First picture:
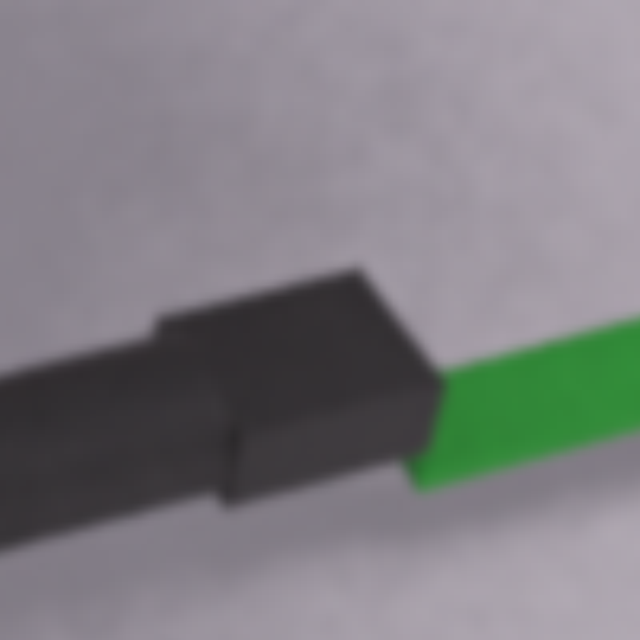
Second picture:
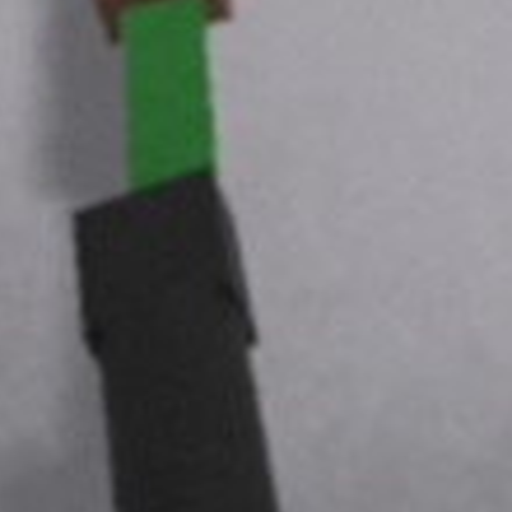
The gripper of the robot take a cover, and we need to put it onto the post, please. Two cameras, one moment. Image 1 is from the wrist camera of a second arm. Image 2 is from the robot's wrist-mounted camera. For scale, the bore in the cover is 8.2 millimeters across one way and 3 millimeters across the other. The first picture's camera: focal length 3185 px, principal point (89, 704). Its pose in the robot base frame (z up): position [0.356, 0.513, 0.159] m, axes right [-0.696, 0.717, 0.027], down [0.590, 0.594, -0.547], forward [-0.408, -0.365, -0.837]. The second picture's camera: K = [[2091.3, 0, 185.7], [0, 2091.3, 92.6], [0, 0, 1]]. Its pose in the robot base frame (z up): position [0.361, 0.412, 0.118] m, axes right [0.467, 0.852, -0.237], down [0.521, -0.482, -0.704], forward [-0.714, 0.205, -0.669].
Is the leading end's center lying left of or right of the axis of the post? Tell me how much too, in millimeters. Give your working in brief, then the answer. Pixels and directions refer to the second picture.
Leading end at (153, 216), post at (179, 279)
Gap along the axis ≈ 1.0 mm
Pushed straight on, it lands at (152, 206)
Its miss has a component of 22.5 px left
Scale that way ≈ 12.33 px/mm
Offset = 22.5 / 12.33 = 1.8 mm
Answer: left, 1.8 mm
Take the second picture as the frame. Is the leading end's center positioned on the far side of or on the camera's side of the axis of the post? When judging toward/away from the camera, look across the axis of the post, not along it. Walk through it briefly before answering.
The second picture: leading end at (153, 216), post at (179, 279)
The first picture: leading end at (396, 358), post at (396, 440)
Let g be the gap along the axis, d the offset away from the second picture's camera, and s the offset to the right in the second picture
s ≈ -1.8 mm
In the second picture it looks -5.1 mm out along the axis: 0.74 g + 0.67 d = -5.1
In the first picture it looks -1.4 mm out along the axis: 0.95 g + 0.29 d - 0.12 s = -1.4
Solving: g = 0.9 mm, d = -8.6 mm
Answer: camera's side
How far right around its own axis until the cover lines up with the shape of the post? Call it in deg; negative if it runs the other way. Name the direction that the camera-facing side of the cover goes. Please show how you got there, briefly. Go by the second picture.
Across its leading end, its midline runs from (83, 240) to (223, 191)
Matched to the post, that would run from (81, 235) to (225, 196)
So it's rolled about 5° left
Answer: +5
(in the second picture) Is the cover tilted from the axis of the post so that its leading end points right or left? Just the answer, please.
left
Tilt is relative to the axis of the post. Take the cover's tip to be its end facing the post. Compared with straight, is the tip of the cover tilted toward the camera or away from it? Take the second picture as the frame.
The tip is tilted 9° away from the camera.
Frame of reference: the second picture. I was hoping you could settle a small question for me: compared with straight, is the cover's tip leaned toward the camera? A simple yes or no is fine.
No
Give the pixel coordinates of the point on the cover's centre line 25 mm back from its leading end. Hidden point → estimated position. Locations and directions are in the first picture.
(45, 451)
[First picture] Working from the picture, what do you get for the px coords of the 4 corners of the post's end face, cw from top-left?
(375, 387), (420, 473), (416, 494), (372, 409)
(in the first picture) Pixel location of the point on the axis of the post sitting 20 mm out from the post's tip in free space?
(113, 518)
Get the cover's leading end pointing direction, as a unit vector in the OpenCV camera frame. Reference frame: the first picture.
[0.89, -0.26, 0.36]
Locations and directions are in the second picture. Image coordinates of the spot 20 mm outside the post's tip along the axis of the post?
(191, 476)
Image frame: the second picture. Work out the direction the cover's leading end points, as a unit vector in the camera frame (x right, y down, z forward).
[-0.10, -0.56, 0.82]
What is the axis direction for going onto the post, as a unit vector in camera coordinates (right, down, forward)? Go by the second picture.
[-0.05, -0.68, 0.73]
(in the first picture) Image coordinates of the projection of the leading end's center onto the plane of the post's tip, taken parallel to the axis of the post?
(411, 354)
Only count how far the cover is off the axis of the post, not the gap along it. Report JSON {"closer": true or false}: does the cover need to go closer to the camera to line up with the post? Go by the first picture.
{"closer": false}
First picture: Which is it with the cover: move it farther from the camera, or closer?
Move it farther from the camera, 7.3 mm.
